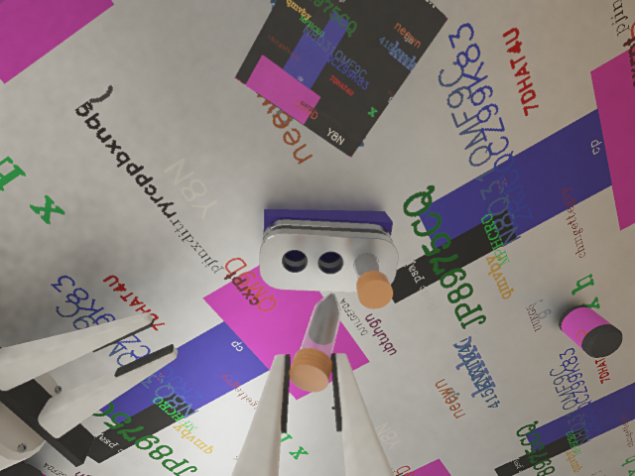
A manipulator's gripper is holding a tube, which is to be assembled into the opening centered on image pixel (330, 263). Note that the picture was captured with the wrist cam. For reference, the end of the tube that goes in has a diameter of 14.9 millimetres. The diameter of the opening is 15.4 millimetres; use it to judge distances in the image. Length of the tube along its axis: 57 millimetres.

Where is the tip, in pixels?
x=332, y=294
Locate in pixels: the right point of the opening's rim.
x=343, y=261
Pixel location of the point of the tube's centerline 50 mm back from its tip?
x=311, y=366
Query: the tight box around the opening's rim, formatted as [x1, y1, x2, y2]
[317, 251, 343, 274]
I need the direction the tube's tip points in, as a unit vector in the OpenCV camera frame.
[0.22, -0.51, 0.83]
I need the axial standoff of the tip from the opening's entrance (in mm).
15.3 mm
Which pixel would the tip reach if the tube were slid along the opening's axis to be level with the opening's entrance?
x=330, y=280
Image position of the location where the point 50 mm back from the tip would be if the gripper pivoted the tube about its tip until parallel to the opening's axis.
x=339, y=358
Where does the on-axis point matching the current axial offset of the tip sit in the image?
x=332, y=276
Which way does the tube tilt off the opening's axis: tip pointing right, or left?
right
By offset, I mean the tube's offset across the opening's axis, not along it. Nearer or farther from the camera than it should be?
farther
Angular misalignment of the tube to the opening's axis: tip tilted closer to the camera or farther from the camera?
closer
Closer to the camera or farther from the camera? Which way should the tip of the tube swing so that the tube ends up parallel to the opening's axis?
farther
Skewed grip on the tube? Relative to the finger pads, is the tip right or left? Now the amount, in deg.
right, 14.2 degrees
